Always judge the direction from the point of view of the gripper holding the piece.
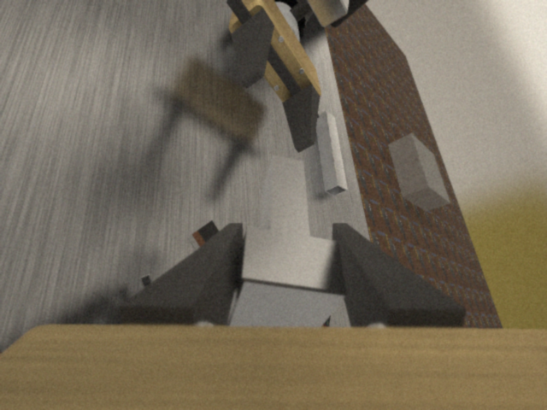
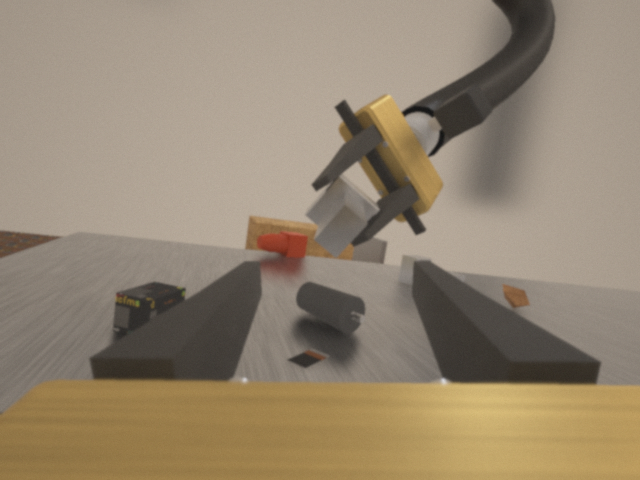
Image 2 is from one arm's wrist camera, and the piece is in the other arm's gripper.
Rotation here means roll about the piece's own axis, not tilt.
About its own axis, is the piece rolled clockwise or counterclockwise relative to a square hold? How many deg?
clockwise, 15°

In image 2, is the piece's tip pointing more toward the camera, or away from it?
toward

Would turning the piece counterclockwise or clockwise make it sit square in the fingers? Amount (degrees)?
counterclockwise, 15°
